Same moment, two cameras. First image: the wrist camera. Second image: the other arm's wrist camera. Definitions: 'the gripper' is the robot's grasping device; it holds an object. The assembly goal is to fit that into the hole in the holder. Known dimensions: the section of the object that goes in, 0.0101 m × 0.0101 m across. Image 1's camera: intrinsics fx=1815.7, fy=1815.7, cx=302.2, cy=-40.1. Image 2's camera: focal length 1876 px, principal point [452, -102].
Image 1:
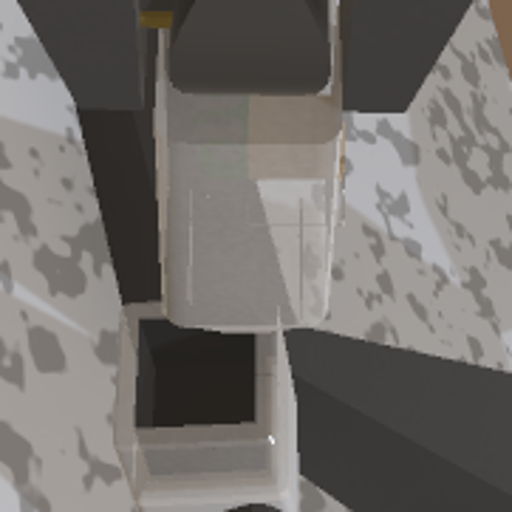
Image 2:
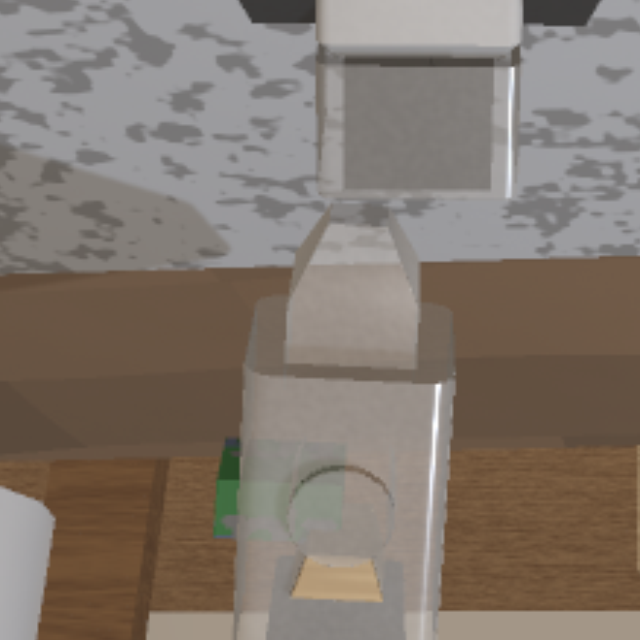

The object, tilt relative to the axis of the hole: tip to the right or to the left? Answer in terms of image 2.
right

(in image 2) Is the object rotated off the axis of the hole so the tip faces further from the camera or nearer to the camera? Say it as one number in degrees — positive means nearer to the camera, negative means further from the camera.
-6.7

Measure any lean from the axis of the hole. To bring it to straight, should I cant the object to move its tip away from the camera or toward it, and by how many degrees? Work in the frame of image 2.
Tip toward the camera, 6.7°

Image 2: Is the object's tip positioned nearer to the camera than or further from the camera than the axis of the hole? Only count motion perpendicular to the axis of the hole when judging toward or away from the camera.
nearer

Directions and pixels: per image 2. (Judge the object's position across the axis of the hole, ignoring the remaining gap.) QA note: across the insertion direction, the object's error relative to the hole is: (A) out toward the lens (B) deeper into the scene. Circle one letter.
A
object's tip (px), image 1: [244, 311]
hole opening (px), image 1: [196, 369]
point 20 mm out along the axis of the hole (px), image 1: [166, 262]
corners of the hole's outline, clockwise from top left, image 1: [139, 318], [256, 312], [256, 422], [133, 428]
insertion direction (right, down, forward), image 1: [0.08, 0.63, 0.77]
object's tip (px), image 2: [359, 214]
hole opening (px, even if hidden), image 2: [417, 157]
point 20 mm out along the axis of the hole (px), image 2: [415, 371]
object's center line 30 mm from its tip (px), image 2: [339, 558]
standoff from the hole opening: 2.6 mm
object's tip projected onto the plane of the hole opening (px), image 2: [359, 185]
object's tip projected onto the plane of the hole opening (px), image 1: [247, 324]
